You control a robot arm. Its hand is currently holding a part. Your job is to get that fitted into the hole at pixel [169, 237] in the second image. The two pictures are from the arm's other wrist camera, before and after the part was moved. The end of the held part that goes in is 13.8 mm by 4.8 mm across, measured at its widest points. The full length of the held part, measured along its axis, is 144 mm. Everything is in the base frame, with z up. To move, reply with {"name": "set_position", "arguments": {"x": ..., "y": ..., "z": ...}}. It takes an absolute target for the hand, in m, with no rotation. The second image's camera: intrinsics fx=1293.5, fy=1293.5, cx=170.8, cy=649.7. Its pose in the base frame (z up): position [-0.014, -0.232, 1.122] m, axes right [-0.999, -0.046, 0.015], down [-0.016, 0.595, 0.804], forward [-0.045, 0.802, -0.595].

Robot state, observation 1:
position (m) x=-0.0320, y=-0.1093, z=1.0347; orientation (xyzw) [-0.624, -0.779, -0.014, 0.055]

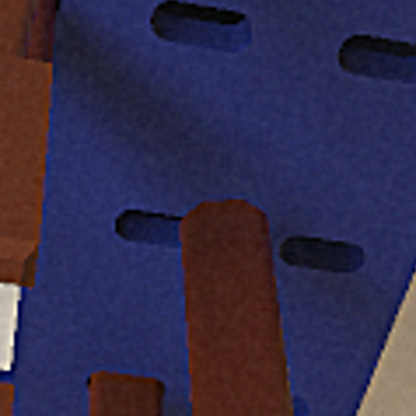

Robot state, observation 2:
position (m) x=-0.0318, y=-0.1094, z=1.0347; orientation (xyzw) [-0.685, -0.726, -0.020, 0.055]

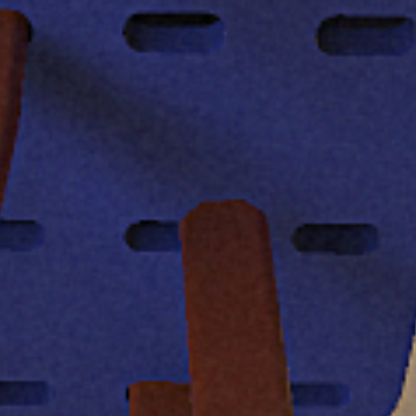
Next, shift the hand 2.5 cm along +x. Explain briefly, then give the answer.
Now at x=-0.0318, y=-0.1094, z=1.0347
Move by x=0.0250, y=0.0000, z=0.0000
x: -0.0318 + 0.0250 = -0.0068
y: -0.1094 + 0.0000 = -0.1094
z: 1.0347 + 0.0000 = 1.0347
=> {"name": "set_position", "arguments": {"x": -0.0068, "y": -0.1094, "z": 1.0347}}
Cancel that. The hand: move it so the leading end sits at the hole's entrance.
{"name": "set_position", "arguments": {"x": -0.0240, "y": -0.0983, "z": 1.0271}}
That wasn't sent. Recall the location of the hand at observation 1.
x=-0.0320, y=-0.1093, z=1.0347
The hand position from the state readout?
x=-0.0318, y=-0.1094, z=1.0347
